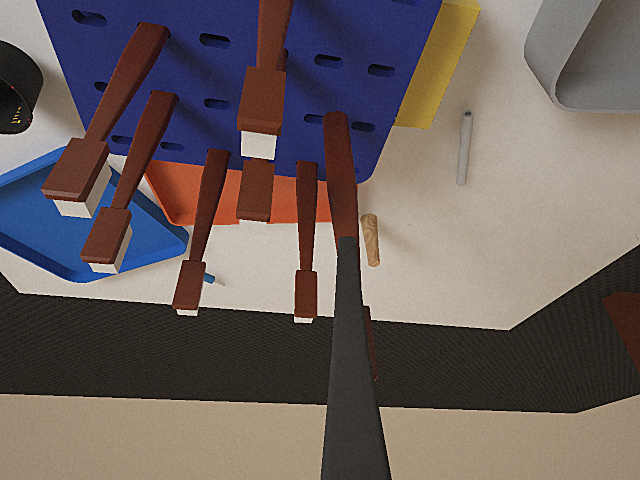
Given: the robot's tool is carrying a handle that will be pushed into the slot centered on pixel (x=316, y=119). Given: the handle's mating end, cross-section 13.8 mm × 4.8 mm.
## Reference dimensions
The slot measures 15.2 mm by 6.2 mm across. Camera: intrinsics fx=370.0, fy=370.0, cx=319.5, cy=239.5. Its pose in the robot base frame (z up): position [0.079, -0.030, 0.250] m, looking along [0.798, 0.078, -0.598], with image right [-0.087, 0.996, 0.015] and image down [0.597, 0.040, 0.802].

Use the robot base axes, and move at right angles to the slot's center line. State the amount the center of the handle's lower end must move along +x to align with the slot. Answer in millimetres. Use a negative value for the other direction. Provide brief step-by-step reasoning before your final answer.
Move right ≈ -10.3 mm, along [-0.13, 0.99, 0.00]
Move to the far side ≈ 8.8 mm, along [0.99, 0.13, 0.00]
x: -10.3 × -0.13 + 8.8 × 0.99 = 10.1 mm
Final answer: 10.1
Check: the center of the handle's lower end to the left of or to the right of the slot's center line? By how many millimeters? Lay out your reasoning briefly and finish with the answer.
Leading end at [334, 113], slot at [316, 119]
Gap along the axis ≈ 7.6 mm
Pushed straight in, it lands at [334, 105]
Its miss has a component of 18.0 px right
Scale that way ≈ 1.74 px/mm
Offset = 18.0 / 1.74 = 10.3 mm
Final answer: right, 10.3 mm
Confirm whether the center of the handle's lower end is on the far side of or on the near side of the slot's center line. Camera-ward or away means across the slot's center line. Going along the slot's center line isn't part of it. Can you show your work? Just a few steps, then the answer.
Leading end at [334, 113], slot at [316, 119]
Gap along the axis ≈ 7.6 mm
Pushed straight in, it lands at [334, 105]
Its miss has a component of 13.3 px to the near side
Scale that way ≈ 1.52 px/mm
Offset = 13.3 / 1.52 = 8.8 mm
Final answer: near side
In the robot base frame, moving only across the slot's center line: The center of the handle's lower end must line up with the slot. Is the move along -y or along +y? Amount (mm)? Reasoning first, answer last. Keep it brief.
Move right ≈ -10.3 mm, along [-0.13, 0.99, 0.00]
Move to the far side ≈ 8.8 mm, along [0.99, 0.13, 0.00]
y: -10.3 × 0.99 + 8.8 × 0.13 = -9.1 mm
Final answer: -y, 9.1 mm
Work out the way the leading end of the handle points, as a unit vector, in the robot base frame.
[0.00, -0.02, -1.00]
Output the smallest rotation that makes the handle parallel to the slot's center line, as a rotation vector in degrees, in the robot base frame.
[1, 0, 0]
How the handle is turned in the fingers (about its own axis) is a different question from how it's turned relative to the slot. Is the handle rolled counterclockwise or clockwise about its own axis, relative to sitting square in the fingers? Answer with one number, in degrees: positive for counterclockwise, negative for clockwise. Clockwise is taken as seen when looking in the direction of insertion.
2
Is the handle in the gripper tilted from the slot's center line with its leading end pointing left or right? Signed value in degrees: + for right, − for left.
-1
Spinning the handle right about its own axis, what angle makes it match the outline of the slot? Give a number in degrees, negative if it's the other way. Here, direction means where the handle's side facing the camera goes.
14
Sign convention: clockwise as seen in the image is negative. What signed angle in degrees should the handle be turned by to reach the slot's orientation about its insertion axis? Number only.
-14
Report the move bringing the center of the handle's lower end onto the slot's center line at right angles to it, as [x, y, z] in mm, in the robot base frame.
[10.1, -9.1, 0.0]
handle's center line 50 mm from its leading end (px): [340, 177]
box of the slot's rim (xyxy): [303, 114, 329, 125]
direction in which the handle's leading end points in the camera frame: [-0.04, -0.80, 0.60]
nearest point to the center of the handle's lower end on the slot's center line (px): [316, 127]
